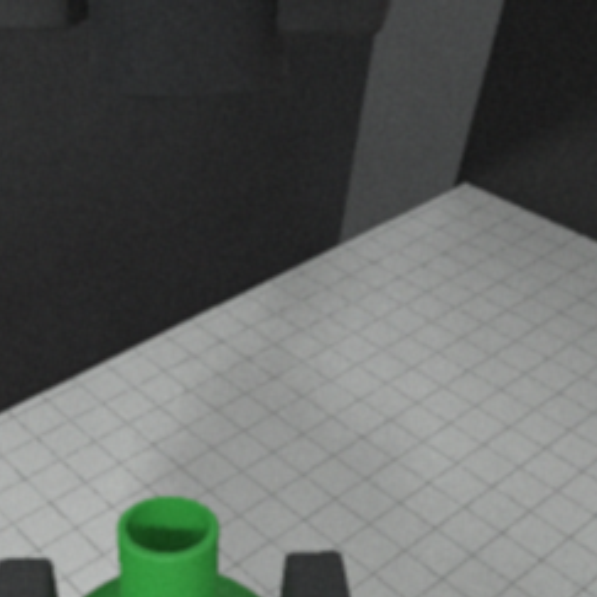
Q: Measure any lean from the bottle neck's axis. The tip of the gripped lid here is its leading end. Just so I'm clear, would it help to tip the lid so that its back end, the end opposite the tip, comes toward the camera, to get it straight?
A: Yes

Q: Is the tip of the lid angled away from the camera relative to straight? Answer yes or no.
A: no

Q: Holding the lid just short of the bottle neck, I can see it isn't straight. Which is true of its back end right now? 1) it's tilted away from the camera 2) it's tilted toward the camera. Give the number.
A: 1

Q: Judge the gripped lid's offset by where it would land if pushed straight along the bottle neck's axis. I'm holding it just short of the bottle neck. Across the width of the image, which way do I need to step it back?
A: To the left.

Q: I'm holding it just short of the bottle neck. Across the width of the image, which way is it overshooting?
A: To the right.

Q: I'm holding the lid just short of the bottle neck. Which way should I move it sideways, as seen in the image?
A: Left.

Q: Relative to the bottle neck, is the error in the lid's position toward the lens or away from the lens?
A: Away from the lens

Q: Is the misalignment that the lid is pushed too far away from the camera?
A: Yes

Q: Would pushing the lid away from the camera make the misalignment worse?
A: Yes
